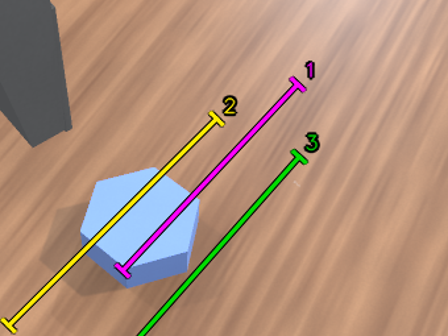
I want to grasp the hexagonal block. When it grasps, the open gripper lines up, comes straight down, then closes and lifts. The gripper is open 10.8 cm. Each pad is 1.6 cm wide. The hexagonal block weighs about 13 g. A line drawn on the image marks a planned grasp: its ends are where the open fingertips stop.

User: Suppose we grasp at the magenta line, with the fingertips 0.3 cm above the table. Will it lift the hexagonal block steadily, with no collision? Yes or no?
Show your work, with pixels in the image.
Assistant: Open fingertips: (122, 270) and (297, 84)
Way in: a finger hits the hexagonal block at (136, 266).
Answer: No
